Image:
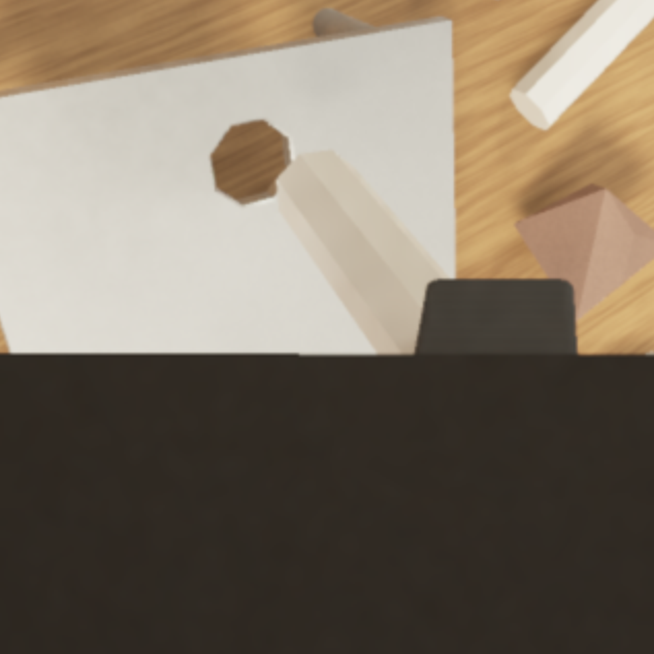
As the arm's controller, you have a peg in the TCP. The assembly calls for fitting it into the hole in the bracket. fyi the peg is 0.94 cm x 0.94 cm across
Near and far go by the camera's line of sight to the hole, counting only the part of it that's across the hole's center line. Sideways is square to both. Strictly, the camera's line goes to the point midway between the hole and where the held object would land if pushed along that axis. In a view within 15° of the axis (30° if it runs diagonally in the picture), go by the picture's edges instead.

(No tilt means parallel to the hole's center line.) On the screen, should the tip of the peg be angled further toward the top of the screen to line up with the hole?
No

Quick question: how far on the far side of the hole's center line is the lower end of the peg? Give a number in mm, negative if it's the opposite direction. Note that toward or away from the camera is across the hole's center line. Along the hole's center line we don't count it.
-2.1

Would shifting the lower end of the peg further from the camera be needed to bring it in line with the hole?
Yes

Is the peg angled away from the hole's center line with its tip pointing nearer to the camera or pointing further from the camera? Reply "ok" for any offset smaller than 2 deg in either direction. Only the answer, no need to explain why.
Further

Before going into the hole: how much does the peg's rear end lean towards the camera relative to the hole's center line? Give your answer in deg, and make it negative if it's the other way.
3

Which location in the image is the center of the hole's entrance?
[254, 163]

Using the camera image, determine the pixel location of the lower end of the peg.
[317, 189]

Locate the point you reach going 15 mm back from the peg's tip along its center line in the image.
[365, 251]

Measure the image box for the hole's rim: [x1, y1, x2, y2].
[212, 121, 293, 205]

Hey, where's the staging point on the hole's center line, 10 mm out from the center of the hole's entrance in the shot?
[289, 189]

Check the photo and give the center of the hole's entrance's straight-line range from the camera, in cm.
13.0 cm

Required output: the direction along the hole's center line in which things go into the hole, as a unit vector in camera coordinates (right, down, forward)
[-0.62, -0.45, 0.64]

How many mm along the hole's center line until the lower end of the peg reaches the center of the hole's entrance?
17.8 mm

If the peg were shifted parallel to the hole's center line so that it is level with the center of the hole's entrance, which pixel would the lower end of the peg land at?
[250, 143]

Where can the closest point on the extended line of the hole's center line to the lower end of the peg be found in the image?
[320, 211]
